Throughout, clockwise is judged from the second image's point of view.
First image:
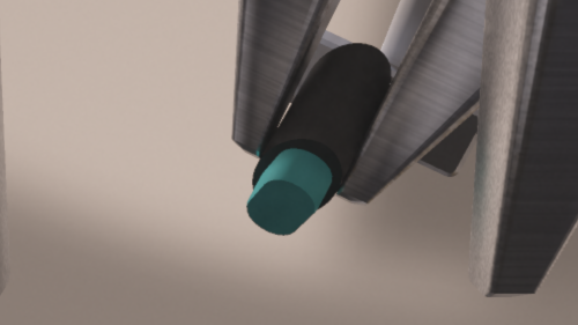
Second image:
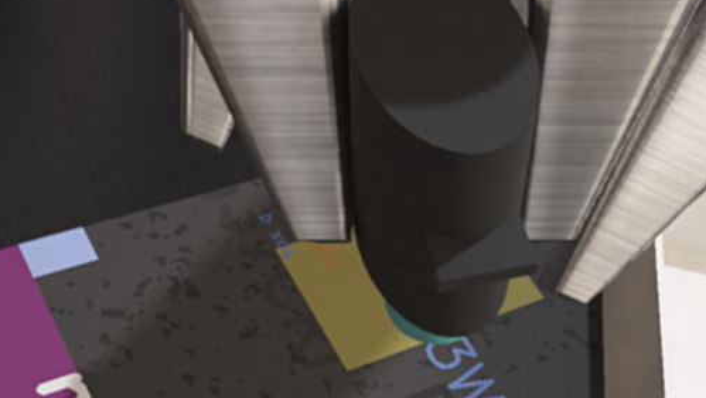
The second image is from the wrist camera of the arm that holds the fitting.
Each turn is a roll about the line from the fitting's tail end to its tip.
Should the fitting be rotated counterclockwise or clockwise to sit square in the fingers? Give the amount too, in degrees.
13 deg clockwise
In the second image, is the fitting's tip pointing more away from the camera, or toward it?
away
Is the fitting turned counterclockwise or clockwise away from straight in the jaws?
counterclockwise
